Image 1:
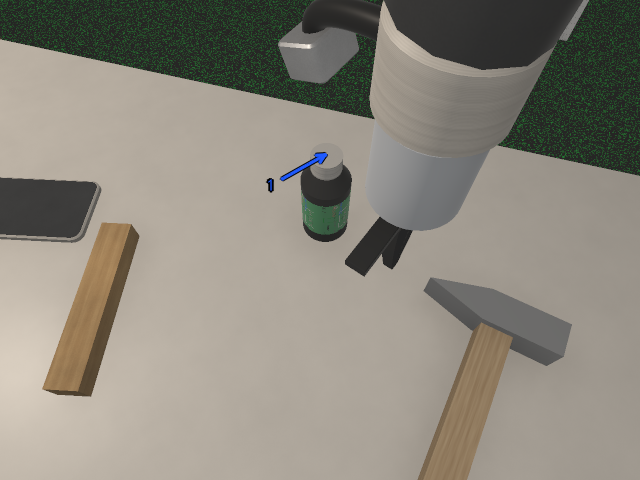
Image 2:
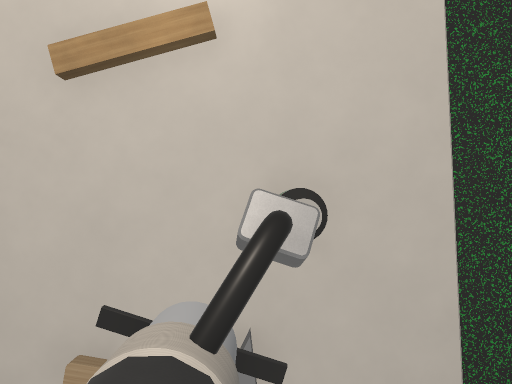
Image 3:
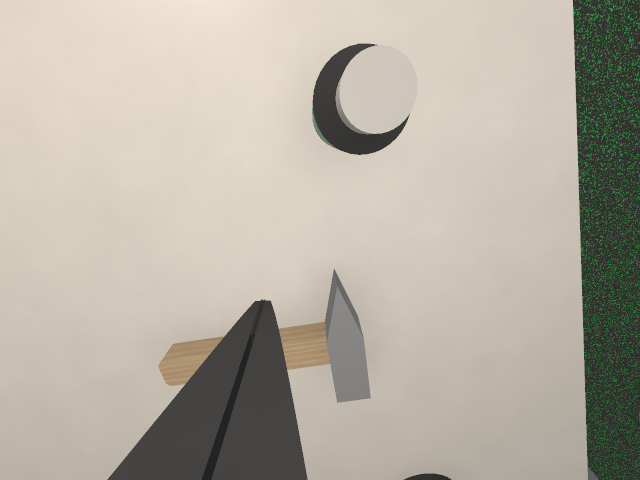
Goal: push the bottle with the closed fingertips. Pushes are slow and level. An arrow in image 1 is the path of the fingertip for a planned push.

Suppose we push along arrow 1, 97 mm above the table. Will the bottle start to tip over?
Yes
